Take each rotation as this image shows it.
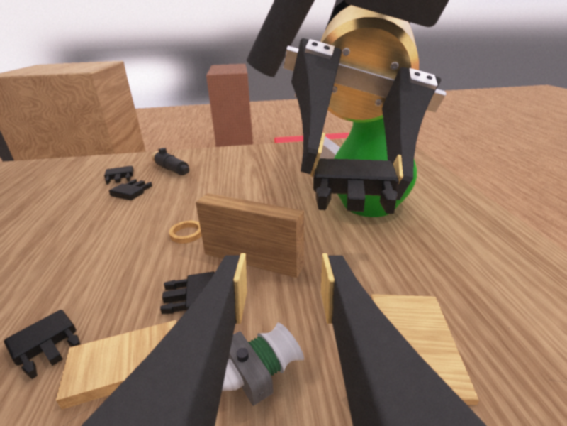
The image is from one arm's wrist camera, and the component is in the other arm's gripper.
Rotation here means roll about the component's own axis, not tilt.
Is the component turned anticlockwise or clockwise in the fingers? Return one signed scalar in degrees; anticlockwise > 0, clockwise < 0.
16
